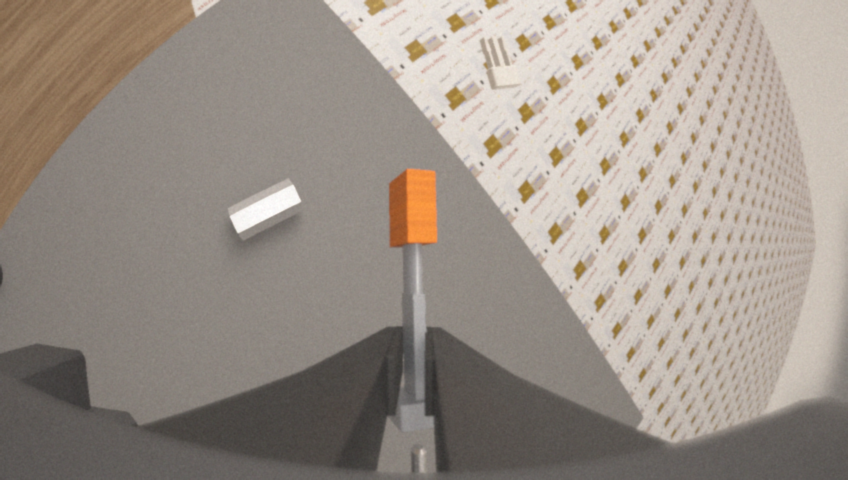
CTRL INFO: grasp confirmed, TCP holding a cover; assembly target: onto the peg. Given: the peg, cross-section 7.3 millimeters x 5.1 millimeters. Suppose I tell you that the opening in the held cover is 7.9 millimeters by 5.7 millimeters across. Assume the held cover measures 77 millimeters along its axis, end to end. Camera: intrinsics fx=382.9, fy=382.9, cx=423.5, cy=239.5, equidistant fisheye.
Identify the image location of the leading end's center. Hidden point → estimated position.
(416, 419)
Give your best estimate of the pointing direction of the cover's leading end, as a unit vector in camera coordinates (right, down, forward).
[0.02, 1.00, -0.09]
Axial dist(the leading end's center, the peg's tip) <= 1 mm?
no
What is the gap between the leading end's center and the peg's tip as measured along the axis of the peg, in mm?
9.1
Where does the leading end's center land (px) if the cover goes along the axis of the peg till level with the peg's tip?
(416, 444)
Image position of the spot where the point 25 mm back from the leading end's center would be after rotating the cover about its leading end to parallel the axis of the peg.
(414, 344)
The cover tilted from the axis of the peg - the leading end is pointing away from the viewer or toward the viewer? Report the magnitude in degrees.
0 deg
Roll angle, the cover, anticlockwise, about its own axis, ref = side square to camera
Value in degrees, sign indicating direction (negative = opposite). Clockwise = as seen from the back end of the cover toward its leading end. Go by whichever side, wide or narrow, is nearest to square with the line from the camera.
+20
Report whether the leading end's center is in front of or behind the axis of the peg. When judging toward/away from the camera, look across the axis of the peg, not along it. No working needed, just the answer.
behind
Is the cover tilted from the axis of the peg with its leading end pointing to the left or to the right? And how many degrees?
0 deg
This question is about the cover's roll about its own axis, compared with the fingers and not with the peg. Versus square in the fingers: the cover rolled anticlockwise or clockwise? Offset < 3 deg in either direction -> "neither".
anticlockwise
